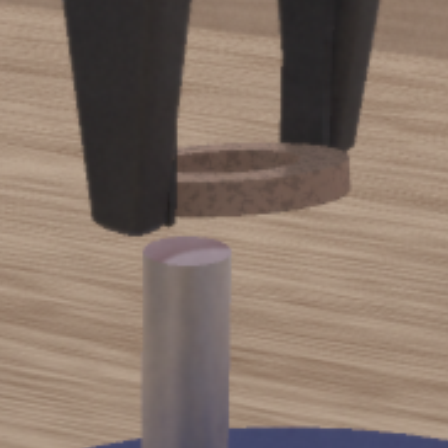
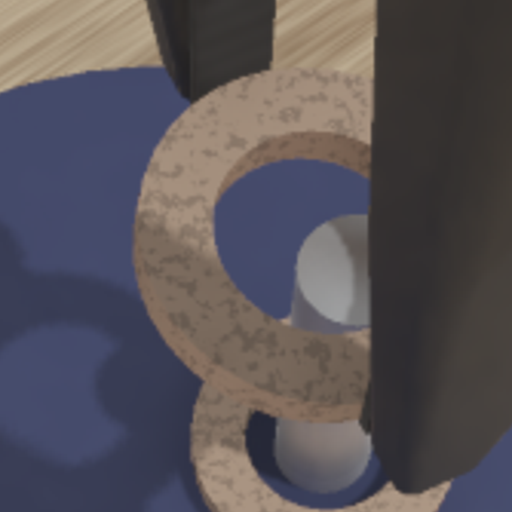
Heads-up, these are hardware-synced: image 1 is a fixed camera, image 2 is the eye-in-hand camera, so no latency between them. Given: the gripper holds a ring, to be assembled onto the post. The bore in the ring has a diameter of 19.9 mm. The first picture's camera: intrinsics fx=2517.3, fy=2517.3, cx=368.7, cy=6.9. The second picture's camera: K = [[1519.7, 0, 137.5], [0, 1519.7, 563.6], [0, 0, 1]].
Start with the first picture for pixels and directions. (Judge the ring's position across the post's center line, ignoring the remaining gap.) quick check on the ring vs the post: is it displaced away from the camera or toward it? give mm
toward the camera, 3.1 mm
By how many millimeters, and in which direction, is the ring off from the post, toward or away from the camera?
3.1 mm toward the camera
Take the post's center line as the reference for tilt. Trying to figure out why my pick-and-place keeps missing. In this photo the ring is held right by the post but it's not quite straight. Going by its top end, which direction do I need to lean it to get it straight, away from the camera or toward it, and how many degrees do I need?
Toward the camera, 8°
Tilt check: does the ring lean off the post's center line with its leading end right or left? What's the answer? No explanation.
Right
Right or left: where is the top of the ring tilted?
left
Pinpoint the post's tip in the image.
(187, 250)
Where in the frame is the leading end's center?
(228, 195)
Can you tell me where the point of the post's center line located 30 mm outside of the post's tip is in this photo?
(190, 37)
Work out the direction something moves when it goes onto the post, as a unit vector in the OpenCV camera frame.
[-0.03, 0.97, 0.24]
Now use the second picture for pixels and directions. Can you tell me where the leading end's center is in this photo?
(311, 255)
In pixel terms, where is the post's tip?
(358, 269)
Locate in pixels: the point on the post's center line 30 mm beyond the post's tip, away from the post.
(396, 84)
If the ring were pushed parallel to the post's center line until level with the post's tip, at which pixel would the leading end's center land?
(305, 300)
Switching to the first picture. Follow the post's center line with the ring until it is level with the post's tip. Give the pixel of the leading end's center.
(227, 258)
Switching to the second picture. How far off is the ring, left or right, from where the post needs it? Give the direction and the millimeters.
4.5 mm left
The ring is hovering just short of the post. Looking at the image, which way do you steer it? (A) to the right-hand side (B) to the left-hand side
A
